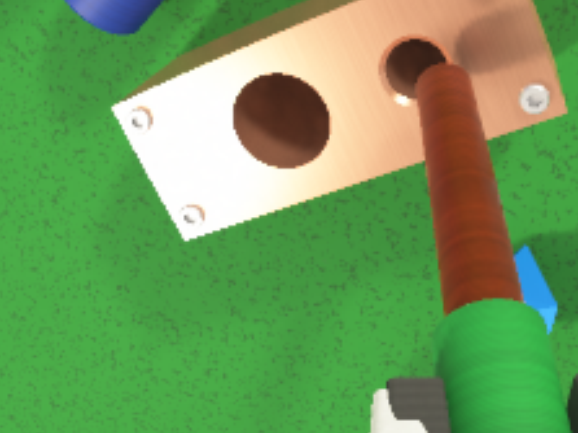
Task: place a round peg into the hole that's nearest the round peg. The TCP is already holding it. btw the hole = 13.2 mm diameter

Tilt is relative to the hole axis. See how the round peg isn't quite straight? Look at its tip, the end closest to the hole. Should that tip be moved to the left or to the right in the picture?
Right
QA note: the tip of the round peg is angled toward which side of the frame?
Left
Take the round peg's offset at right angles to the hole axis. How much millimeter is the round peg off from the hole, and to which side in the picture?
6.2 mm to the right
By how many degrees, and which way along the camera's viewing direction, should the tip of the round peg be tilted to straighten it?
10° away from the camera
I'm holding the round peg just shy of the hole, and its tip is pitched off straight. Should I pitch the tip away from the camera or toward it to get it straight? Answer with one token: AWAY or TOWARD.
AWAY
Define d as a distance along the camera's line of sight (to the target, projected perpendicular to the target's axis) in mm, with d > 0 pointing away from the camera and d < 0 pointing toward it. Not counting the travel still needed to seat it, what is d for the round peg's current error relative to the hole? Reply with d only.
-1.6
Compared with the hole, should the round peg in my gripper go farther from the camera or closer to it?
It should go farther from the camera.
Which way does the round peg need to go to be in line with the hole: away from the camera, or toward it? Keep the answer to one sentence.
It needs to go away from the camera.
